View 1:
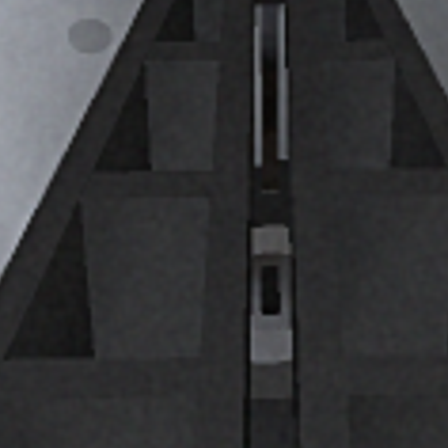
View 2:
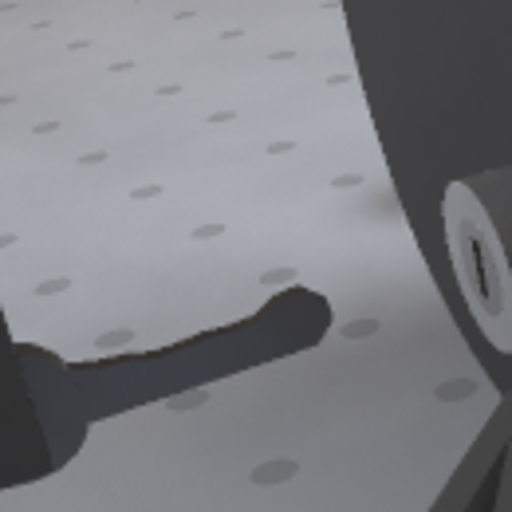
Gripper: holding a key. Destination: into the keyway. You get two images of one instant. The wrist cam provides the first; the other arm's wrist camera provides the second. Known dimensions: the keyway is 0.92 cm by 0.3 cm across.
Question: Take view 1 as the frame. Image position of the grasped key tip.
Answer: (270, 186)
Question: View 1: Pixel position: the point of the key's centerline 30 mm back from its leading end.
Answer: (269, 13)
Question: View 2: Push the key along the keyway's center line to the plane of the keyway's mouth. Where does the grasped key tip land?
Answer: (476, 260)
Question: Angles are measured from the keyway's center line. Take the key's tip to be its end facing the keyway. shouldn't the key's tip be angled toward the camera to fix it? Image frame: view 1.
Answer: no
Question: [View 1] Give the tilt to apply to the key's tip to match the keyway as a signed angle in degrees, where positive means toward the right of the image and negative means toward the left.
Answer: +2.7°
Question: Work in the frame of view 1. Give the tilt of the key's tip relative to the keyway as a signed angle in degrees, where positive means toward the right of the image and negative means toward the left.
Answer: -2.7°
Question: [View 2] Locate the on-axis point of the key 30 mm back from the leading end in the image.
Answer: (110, 381)
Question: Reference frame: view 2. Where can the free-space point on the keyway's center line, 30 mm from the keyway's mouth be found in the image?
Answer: (276, 332)
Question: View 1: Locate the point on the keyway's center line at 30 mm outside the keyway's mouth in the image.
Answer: (259, 142)
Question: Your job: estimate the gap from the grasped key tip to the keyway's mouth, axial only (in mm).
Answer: 22.0 mm
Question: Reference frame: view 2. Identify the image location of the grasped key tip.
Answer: (329, 307)
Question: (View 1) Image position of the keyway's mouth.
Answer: (269, 290)
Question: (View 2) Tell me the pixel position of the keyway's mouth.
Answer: (480, 267)
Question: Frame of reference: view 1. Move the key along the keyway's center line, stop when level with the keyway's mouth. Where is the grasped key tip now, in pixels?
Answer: (277, 293)
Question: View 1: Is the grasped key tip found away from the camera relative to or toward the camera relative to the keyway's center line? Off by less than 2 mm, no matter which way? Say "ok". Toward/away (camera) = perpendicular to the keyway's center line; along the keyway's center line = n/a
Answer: ok
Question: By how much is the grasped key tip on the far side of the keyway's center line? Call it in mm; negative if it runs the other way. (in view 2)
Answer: 0.8
